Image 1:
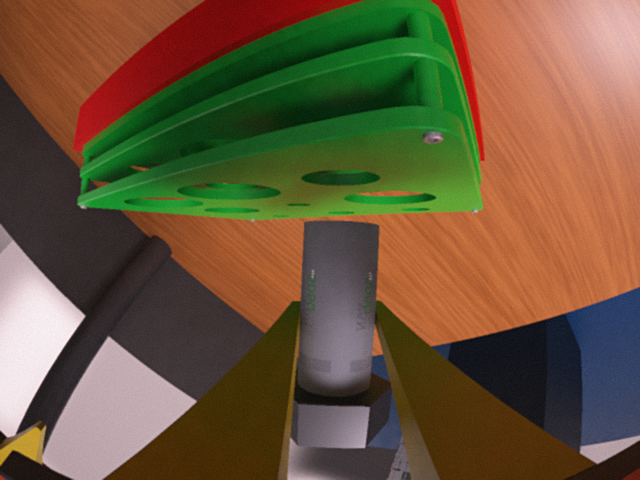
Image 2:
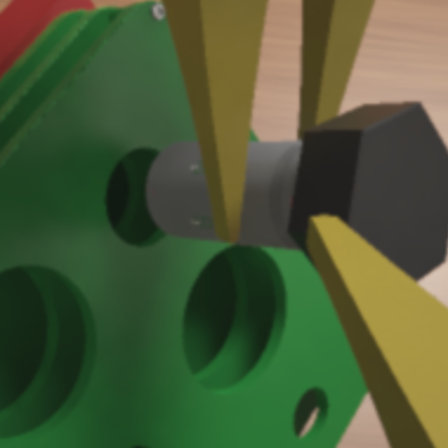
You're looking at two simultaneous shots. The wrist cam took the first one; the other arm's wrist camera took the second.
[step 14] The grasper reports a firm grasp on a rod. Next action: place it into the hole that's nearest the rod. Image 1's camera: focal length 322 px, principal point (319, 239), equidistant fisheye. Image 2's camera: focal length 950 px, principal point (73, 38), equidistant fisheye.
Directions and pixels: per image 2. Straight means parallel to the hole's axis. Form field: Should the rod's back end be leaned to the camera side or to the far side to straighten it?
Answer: The back end should be leaned 3° to the far side.
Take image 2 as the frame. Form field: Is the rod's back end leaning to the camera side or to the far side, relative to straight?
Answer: The back end leans 3° to the camera side.
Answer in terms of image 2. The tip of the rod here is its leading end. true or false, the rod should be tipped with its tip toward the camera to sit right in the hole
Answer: true
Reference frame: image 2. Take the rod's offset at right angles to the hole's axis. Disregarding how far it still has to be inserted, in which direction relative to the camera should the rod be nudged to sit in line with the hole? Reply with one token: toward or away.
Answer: away
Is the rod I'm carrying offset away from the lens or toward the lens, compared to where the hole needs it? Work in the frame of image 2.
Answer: It's offset toward the lens.
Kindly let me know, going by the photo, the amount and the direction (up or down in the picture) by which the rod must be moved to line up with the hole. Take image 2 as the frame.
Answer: Down, 2.8 mm
